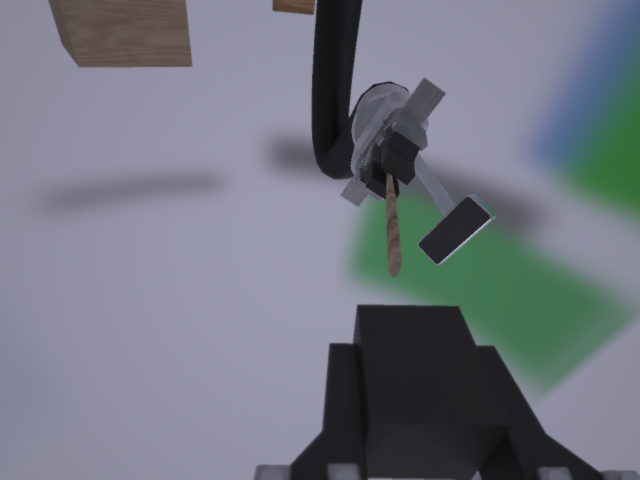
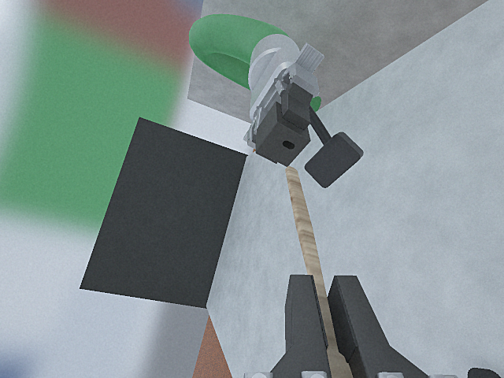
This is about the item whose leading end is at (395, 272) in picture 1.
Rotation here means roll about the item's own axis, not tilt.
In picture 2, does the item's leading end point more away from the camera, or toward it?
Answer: away

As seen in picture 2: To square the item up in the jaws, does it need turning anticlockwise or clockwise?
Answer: anticlockwise

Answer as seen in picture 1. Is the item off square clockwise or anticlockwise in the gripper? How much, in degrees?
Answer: anticlockwise, 21 degrees

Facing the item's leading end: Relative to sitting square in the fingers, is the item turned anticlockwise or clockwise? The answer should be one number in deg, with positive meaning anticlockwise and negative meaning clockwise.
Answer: 21

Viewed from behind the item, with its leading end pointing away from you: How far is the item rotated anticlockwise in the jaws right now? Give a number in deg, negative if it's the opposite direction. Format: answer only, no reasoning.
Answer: -21
